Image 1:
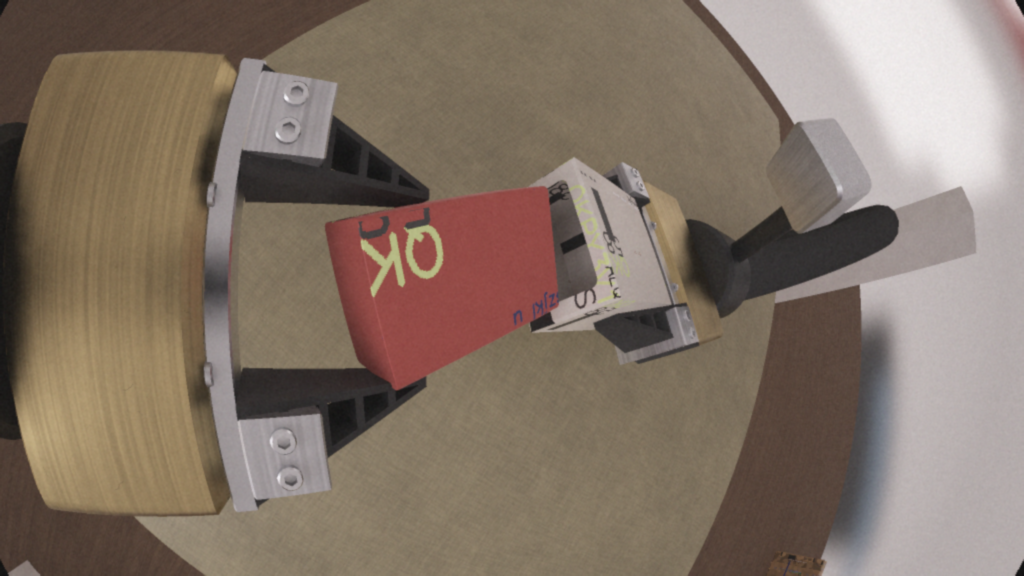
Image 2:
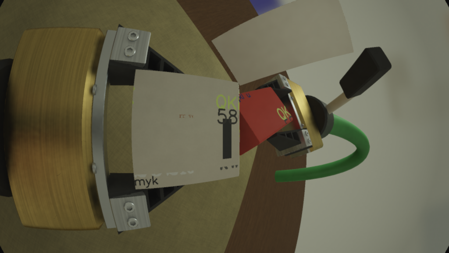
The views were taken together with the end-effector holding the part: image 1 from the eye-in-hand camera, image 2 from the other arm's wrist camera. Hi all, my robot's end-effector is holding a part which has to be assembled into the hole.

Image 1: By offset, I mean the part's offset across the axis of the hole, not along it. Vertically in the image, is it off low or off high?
Low

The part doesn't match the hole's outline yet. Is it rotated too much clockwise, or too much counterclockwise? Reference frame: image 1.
It's rotated too much clockwise.

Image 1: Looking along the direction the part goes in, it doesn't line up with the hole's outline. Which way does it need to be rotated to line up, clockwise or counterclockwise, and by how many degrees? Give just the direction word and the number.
counterclockwise 27

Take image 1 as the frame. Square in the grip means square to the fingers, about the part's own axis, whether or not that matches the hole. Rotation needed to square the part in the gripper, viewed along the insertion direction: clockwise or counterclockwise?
Counterclockwise

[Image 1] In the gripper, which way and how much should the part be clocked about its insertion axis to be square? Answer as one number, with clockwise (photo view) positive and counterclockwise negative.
-7°

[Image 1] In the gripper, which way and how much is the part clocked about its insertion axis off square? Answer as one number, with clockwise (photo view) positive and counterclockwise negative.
7°

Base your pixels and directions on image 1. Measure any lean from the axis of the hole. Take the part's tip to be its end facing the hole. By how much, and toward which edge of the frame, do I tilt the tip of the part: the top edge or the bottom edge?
21° toward the bottom edge

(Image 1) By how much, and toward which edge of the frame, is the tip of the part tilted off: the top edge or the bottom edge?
21° toward the top edge

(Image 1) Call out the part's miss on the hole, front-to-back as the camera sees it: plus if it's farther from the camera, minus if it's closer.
+1.8 mm

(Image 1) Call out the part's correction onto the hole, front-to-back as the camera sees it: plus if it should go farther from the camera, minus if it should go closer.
-1.8 mm

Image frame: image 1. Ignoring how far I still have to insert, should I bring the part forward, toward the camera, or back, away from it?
I should bring it forward.
